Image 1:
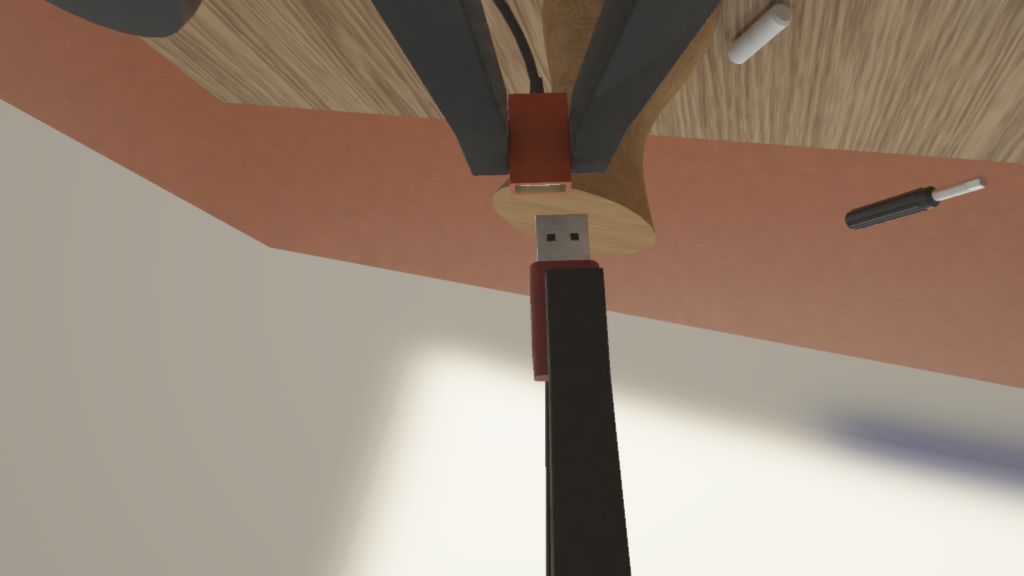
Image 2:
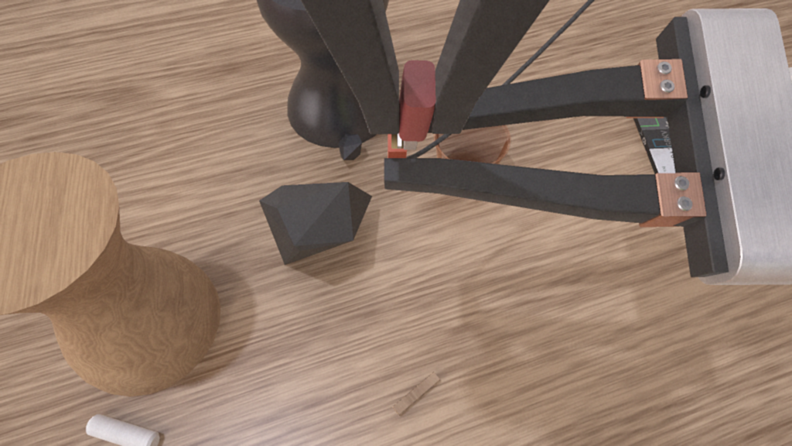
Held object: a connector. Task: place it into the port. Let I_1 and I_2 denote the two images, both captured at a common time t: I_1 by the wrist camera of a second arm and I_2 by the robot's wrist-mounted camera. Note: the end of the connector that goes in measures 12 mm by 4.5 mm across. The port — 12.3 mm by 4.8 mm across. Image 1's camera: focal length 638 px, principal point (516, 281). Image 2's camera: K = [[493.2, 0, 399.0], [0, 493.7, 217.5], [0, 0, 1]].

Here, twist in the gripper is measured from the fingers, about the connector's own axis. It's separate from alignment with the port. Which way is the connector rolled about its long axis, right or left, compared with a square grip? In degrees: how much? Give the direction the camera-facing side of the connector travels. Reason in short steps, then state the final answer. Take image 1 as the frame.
Across its tip, its midline runs from (535, 218) to (586, 217)
Square in the fingers, that would run from (535, 218) to (586, 217)
So it's rolled about 0°
=> 0°
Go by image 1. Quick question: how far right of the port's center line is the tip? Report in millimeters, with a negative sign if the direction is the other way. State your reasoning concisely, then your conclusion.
Tip at (561, 217), port at (540, 188)
Gap along the axis ≈ 9.2 mm
Pushed straight in, it lands at (559, 181)
Its miss has a component of 19.4 px right
Scale that way ≈ 4.18 px/mm
Offset = 19.4 / 4.18 = 4.6 mm
=> +4.6
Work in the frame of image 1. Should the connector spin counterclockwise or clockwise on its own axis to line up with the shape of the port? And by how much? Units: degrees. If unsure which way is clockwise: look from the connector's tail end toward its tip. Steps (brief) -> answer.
Across its tip, its midline runs from (535, 218) to (586, 217)
Matched to the port, that would run from (535, 218) to (586, 217)
So it's rolled about 0°
=> 0°
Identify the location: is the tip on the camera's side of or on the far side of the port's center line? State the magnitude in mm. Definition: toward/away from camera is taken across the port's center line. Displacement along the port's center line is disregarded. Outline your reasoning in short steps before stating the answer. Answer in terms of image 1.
Image 1: tip at (561, 217), port at (540, 188)
Image 2: tip at (409, 134), port at (397, 133)
Let g be the gap along the axis, d the offset away from image 1's camera, and s the offset to the right in image 1
s ≈ 4.7 mm
In image 1 it looks 6.9 mm out along the axis: 0.92 g + 0.4 d - 0.01 s = 6.9
In image 2 it looks 4.4 mm across the axis (right is positive): -0.99 d + 0.1 s = 4.4
Solving: g = 9.3 mm, d = -4.0 mm
=> camera's side, 4.0 mm
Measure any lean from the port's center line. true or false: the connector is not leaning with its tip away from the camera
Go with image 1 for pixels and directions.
false
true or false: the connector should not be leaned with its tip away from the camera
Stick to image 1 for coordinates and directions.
true
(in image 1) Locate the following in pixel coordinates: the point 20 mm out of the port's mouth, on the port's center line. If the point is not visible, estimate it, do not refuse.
(543, 267)
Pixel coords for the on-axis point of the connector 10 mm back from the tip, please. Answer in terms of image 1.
(563, 258)
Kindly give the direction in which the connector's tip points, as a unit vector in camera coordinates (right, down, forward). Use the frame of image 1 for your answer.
[-0.03, -0.95, 0.30]
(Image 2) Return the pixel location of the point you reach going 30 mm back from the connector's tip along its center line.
(417, 95)
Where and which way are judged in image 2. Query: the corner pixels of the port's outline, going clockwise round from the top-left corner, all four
(391, 118), (403, 118), (403, 148), (391, 148)
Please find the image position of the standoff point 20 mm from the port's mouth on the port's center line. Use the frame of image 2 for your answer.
(398, 110)
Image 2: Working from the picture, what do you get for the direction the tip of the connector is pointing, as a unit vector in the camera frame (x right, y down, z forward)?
[-0.06, 0.23, 0.97]
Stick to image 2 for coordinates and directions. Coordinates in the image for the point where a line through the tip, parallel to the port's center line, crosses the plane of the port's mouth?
(408, 144)
